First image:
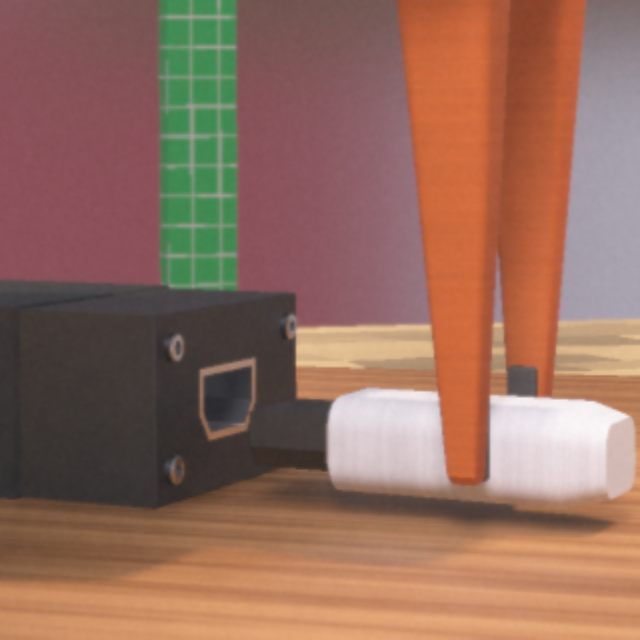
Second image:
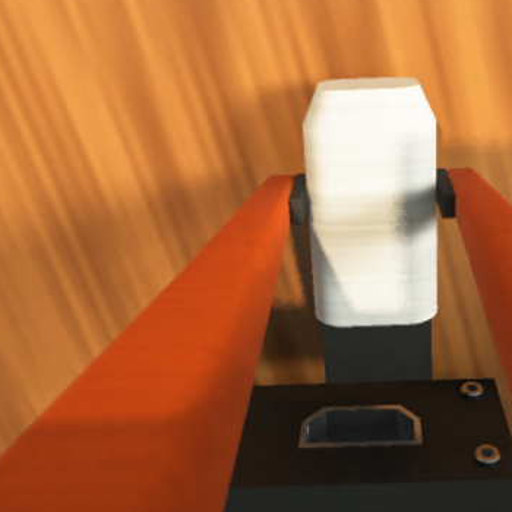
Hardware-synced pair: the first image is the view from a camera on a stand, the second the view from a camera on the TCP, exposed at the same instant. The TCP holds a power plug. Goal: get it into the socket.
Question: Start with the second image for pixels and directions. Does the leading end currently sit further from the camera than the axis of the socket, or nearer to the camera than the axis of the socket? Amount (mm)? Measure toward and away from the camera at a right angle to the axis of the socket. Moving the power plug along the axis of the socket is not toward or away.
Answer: further, 4.3 mm
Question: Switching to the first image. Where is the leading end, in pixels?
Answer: [272, 432]
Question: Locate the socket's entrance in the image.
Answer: [227, 399]
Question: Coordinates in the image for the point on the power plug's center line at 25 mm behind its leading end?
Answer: [422, 443]
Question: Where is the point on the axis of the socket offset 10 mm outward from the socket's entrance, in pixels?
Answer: [284, 402]
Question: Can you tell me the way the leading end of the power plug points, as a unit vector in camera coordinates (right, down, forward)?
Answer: [-0.83, 0.00, 0.56]
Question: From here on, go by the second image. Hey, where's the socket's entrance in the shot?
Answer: [360, 425]
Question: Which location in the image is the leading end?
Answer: [378, 369]
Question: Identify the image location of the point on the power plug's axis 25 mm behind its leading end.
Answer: [373, 250]
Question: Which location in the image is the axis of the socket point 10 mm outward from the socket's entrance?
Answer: [358, 380]
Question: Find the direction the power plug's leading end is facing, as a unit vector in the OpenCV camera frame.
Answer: [0.04, 0.95, 0.32]
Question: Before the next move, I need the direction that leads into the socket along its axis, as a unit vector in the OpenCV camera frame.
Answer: [0.04, 0.95, 0.32]
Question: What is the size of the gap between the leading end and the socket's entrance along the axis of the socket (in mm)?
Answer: 9.4 mm
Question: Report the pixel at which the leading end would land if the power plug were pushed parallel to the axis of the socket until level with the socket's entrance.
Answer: [379, 410]
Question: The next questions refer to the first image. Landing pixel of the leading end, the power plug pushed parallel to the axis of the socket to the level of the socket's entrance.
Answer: [218, 428]
